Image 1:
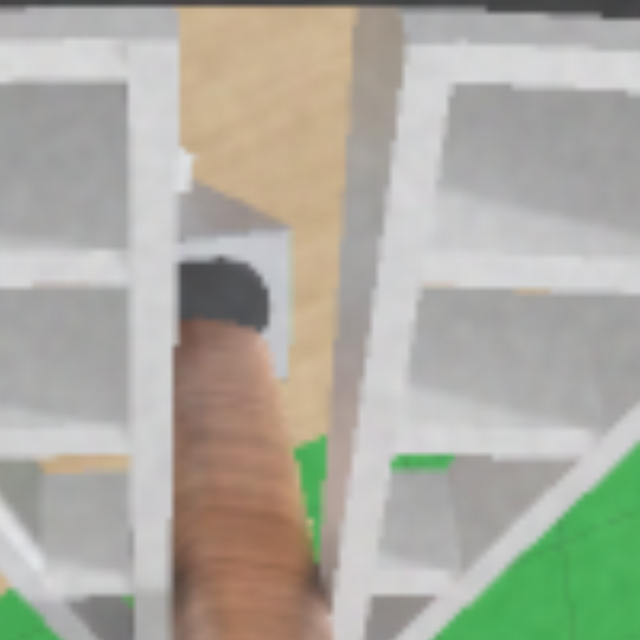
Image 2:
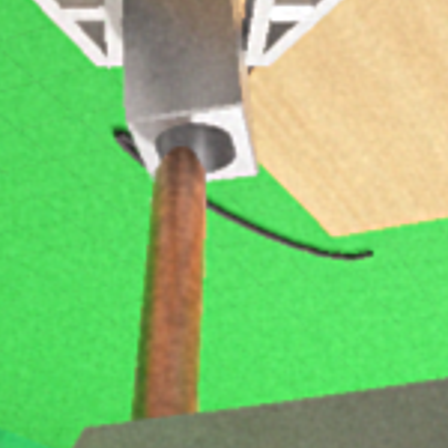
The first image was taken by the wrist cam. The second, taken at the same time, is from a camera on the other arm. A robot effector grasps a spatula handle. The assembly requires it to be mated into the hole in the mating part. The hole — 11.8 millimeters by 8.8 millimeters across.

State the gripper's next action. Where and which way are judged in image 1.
Tilt the spatula handle's rear end 22° to the right, pivoting on its leading end. Twist it 9° anticlockwise, as seen from its rear end. Shift the spatula handle 0.002 m toward the top of the picture. Then slide it straight in.
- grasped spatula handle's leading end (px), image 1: [209, 341]
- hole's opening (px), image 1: [198, 315]
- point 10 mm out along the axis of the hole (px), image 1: [257, 350]
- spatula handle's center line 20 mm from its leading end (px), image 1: [223, 435]
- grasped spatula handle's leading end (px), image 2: [181, 164]
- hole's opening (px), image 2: [196, 150]
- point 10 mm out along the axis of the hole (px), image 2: [201, 231]
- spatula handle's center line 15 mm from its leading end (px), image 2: [175, 260]
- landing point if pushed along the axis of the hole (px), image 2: [181, 153]
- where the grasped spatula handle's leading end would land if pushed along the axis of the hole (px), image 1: [201, 336]
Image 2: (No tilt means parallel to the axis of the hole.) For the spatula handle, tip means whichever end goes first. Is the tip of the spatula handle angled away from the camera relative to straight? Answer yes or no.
yes
